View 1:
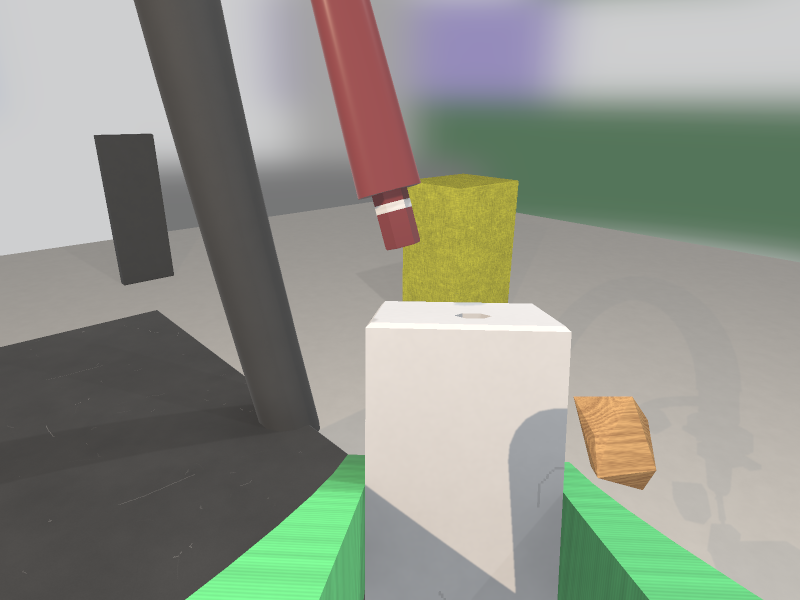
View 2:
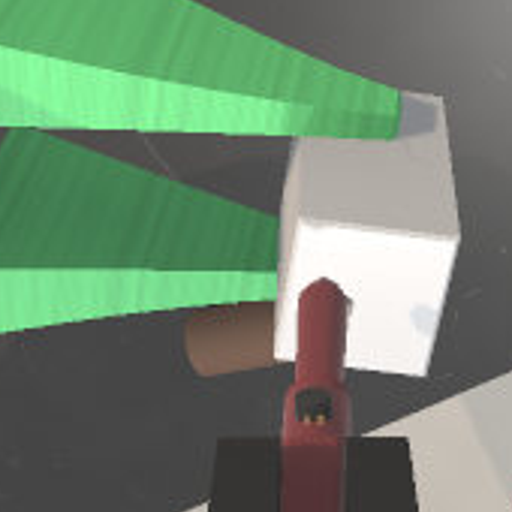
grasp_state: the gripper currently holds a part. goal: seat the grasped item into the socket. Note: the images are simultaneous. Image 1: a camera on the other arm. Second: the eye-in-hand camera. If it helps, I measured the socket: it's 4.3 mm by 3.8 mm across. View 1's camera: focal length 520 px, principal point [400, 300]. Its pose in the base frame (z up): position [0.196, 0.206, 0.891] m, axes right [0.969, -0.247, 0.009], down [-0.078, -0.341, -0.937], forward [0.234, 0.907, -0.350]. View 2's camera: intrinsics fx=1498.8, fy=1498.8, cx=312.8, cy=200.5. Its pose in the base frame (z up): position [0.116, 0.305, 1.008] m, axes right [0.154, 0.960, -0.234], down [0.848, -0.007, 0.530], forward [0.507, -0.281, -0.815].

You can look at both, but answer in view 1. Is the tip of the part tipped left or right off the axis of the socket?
right

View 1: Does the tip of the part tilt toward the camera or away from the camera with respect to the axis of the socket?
away

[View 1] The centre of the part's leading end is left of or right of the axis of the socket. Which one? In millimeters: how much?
left, 8.0 mm

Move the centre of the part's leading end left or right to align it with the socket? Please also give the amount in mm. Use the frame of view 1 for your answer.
right, 8.0 mm

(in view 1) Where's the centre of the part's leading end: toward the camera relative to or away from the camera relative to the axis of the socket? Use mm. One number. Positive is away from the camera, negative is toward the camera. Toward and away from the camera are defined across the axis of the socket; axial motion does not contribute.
-3.0

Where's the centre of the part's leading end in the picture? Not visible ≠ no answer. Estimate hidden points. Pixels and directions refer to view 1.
[403, 246]

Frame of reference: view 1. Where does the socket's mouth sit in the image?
[472, 315]

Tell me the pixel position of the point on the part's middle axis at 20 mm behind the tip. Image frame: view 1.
[355, 58]

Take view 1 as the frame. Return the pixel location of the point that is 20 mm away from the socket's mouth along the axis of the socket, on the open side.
[478, 138]

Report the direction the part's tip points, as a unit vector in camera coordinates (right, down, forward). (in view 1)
[0.25, 0.95, 0.16]

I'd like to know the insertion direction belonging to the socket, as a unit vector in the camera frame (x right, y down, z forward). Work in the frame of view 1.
[-0.01, 0.99, 0.13]

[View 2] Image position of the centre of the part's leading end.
[323, 292]

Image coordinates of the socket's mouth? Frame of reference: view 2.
[337, 306]

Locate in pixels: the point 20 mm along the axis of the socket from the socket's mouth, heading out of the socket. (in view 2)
[338, 421]

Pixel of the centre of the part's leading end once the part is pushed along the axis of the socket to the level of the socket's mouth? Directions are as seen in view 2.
[323, 249]

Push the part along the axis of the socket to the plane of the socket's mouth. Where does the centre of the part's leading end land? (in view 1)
[402, 318]
